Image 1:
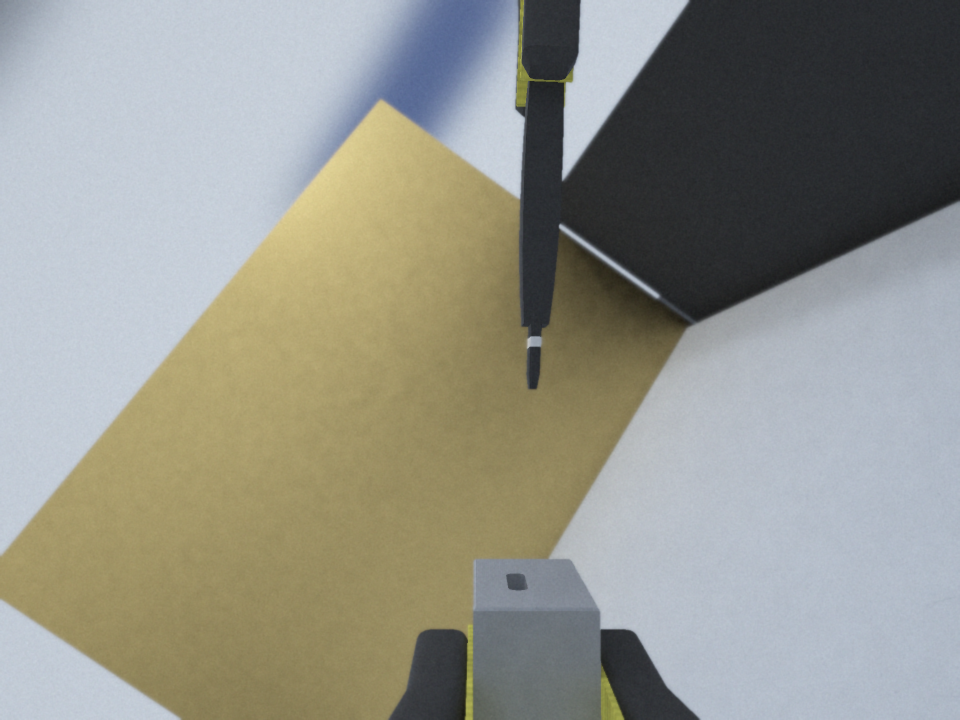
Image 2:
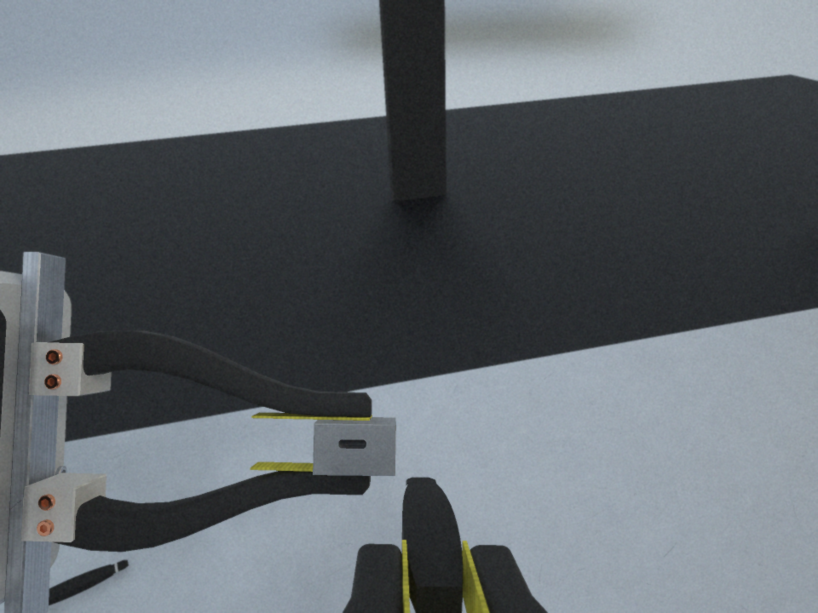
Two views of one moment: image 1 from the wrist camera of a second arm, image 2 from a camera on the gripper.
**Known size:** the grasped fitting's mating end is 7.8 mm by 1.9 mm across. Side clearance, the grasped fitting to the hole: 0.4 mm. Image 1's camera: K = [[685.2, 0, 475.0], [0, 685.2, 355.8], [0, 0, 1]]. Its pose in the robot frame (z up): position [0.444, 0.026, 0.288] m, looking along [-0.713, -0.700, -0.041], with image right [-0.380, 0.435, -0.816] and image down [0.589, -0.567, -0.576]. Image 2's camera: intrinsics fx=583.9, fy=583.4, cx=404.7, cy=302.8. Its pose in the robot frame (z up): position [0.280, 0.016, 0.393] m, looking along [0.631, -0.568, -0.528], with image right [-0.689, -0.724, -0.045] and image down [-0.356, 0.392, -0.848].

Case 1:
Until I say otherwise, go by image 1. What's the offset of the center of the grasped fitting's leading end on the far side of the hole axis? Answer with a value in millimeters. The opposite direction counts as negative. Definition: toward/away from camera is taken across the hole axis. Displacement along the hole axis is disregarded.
20.3
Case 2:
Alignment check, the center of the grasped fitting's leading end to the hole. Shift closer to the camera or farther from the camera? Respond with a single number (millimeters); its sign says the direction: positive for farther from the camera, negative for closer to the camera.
-20.3
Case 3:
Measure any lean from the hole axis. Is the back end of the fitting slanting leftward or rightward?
It slants rightward.
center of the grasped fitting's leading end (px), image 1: [532, 389]
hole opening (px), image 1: [516, 581]
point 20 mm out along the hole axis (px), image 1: [516, 441]
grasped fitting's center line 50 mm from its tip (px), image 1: [543, 108]
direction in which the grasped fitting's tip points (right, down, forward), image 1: [-0.04, 1.00, -0.05]
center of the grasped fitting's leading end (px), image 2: [420, 479]
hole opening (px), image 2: [352, 444]
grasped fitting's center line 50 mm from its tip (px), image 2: [432, 560]
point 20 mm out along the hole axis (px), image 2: [347, 457]
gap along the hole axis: 27.6 mm
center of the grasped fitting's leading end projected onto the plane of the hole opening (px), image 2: [416, 457]
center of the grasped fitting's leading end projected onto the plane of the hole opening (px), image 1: [532, 549]
